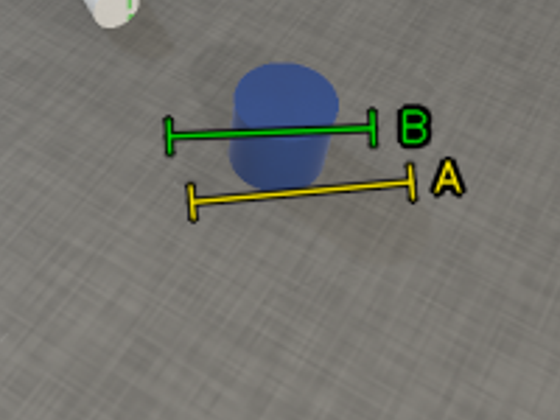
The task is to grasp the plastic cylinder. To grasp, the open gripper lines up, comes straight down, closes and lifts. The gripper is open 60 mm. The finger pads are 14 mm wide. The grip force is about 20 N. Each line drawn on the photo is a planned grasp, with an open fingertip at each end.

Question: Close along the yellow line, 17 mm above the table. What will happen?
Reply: The fingers miss it, and close on air.
